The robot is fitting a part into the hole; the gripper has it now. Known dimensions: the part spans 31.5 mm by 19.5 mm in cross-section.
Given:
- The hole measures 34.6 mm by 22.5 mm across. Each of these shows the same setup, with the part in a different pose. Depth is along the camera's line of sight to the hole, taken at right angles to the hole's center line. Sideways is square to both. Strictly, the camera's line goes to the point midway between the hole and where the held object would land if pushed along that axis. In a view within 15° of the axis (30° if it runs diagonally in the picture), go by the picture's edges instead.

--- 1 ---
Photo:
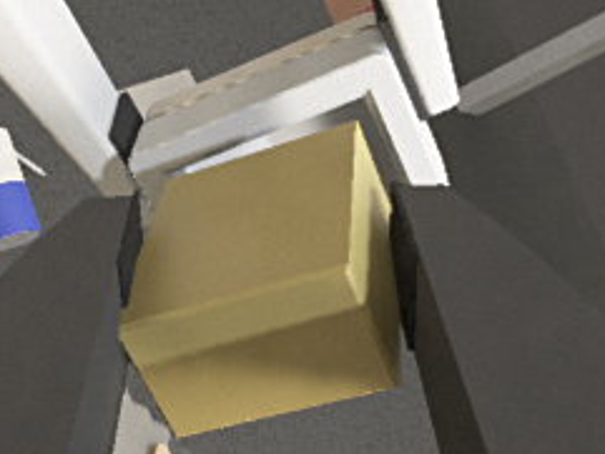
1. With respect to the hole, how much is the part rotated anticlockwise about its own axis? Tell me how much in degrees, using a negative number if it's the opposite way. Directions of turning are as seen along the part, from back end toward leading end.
-2.8
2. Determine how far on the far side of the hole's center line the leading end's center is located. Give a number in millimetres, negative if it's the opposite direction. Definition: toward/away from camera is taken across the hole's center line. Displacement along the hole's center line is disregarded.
-3.8
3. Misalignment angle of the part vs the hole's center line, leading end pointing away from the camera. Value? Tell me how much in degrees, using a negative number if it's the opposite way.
-2.4
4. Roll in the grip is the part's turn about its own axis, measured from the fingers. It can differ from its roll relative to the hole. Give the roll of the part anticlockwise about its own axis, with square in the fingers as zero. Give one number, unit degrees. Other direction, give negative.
20.2
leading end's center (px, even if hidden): (282, 200)
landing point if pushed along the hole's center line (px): (284, 174)

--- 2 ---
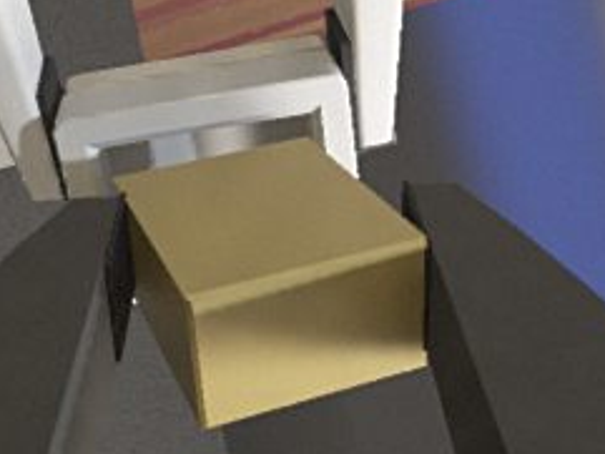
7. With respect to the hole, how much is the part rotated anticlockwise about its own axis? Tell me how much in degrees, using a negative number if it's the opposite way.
-4.0
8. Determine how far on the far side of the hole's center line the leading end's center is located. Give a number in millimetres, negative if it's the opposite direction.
-0.2
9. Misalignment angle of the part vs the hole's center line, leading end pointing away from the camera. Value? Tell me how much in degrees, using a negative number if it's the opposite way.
0.0
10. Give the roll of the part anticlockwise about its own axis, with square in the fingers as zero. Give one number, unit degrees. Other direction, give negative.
2.4
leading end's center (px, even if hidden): (217, 211)
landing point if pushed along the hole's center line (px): (215, 196)

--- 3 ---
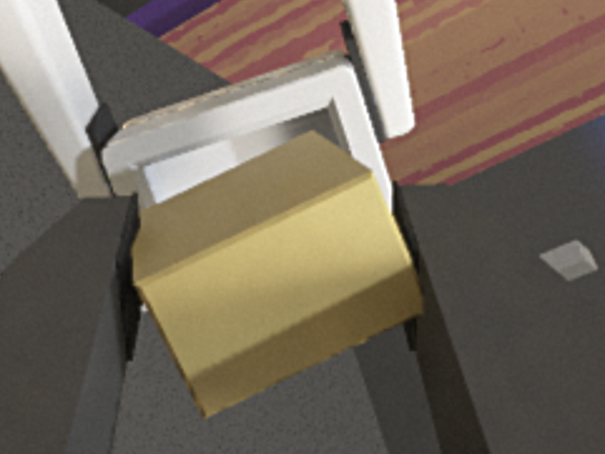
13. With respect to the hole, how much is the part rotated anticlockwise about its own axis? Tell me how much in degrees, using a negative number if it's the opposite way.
5.1
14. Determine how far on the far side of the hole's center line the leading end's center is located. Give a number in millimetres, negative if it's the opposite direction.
-0.5
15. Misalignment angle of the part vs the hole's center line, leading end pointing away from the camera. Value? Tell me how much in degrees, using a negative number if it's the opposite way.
6.5
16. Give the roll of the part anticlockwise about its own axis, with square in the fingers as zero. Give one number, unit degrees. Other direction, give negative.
22.1
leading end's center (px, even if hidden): (246, 226)
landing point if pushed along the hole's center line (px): (252, 195)

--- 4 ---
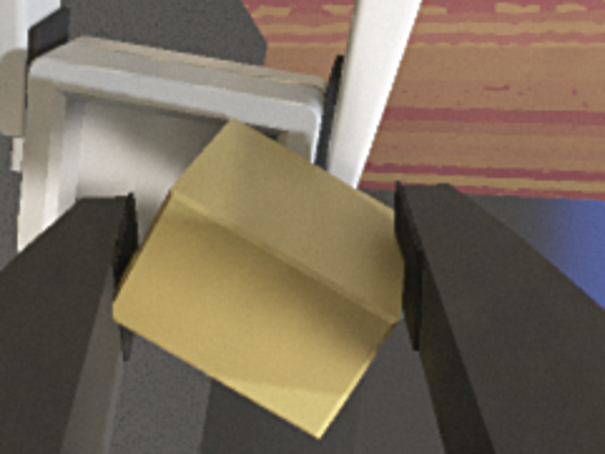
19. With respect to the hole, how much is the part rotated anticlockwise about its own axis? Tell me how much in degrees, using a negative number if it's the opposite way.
-19.9
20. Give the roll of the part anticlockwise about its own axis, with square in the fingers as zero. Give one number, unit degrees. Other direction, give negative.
-30.9
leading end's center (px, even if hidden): (291, 217)
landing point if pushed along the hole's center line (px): (291, 215)

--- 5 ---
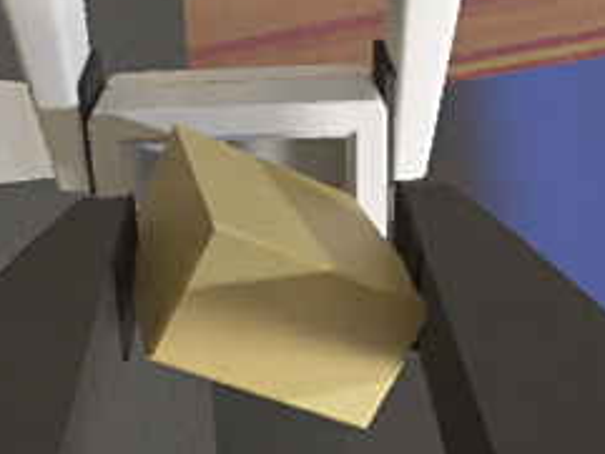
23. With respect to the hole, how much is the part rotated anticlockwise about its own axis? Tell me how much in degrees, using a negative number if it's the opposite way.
-28.4
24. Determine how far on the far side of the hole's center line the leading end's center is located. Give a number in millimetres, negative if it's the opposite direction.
-0.9
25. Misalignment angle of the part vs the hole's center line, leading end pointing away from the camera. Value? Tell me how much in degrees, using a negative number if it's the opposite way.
1.2
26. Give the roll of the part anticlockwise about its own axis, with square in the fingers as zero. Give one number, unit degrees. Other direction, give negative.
-28.3
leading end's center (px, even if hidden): (239, 212)
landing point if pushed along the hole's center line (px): (239, 204)

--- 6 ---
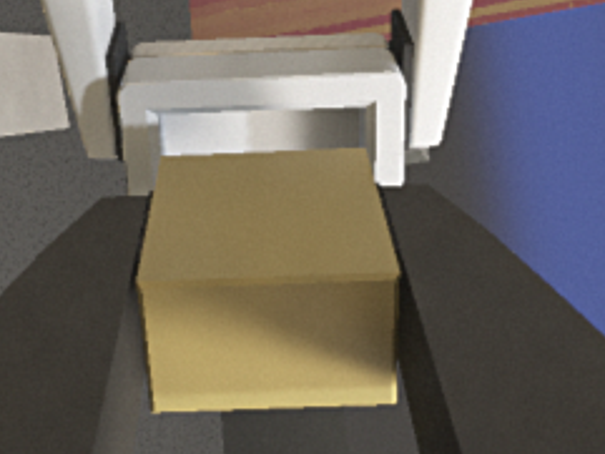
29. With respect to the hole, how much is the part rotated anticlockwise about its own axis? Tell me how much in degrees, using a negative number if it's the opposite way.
0.0
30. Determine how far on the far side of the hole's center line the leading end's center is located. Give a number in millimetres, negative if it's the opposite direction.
0.0
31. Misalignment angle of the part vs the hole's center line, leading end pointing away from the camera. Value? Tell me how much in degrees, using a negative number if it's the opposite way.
0.0
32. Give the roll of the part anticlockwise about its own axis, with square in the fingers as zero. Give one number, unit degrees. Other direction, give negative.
0.0
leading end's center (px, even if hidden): (265, 206)
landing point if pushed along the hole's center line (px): (263, 176)

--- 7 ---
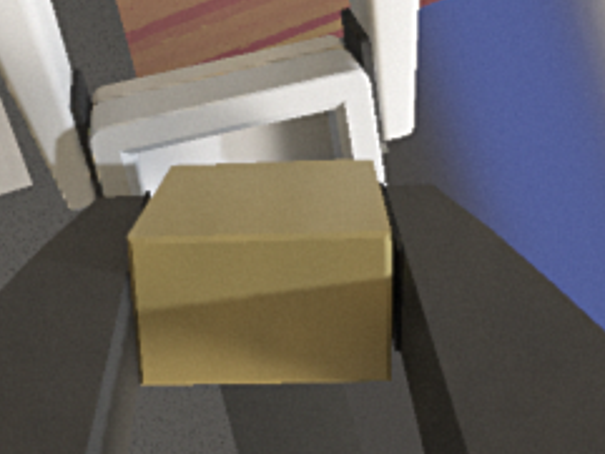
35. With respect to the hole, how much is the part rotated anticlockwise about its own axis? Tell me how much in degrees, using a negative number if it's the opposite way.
-8.7
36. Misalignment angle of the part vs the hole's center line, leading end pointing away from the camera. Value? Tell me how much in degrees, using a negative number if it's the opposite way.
11.3
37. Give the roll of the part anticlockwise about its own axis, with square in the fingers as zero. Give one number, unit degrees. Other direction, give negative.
0.3
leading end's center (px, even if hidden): (274, 220)
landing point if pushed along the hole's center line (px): (265, 192)

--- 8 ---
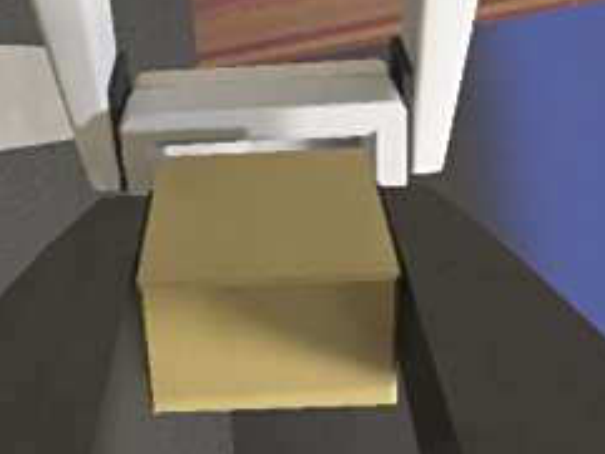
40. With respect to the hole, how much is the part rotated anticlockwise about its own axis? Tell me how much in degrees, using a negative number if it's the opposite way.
-1.0
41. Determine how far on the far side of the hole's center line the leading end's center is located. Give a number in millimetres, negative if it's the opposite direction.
-4.8
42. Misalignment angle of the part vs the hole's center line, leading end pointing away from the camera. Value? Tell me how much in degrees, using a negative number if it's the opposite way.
0.0
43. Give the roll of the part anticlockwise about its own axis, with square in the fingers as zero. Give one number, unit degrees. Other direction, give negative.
0.0
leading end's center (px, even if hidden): (265, 206)
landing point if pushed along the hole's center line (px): (264, 180)
